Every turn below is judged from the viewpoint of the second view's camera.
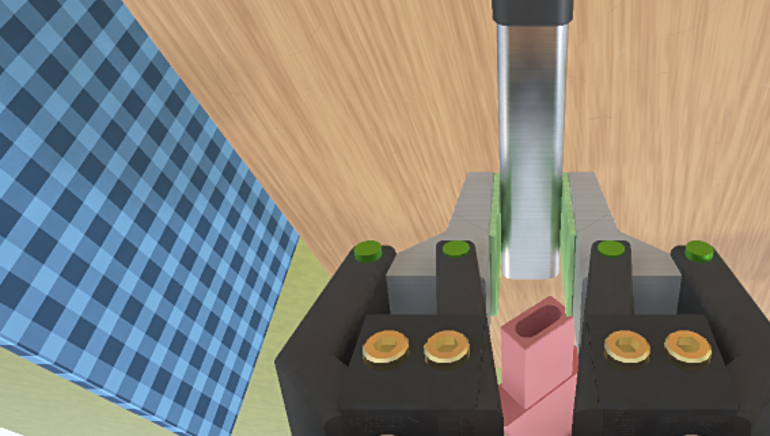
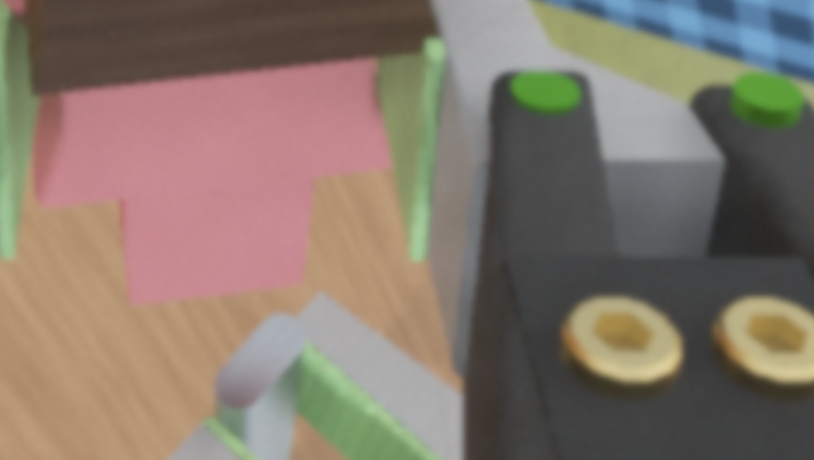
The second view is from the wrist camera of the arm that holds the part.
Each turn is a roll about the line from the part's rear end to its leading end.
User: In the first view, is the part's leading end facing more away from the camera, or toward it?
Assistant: Toward
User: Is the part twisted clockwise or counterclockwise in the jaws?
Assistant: Counterclockwise
